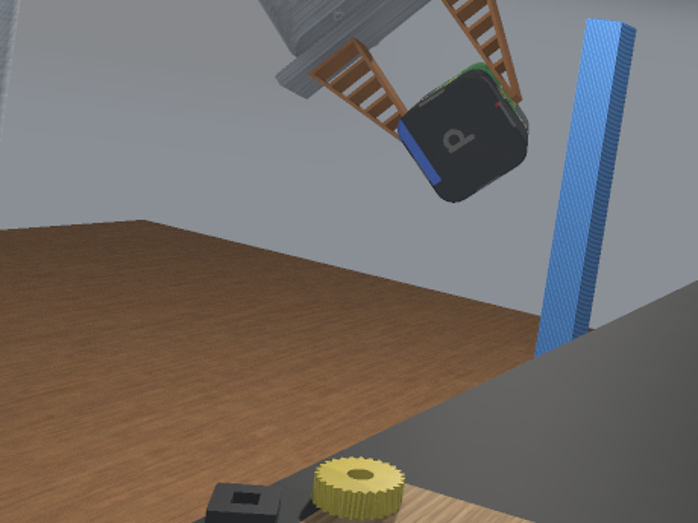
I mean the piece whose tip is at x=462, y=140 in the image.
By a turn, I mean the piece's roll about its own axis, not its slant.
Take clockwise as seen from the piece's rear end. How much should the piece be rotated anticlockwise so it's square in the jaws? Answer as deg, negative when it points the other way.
-5
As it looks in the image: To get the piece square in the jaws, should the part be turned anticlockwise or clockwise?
anticlockwise
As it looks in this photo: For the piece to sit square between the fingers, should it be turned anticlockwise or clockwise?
anticlockwise
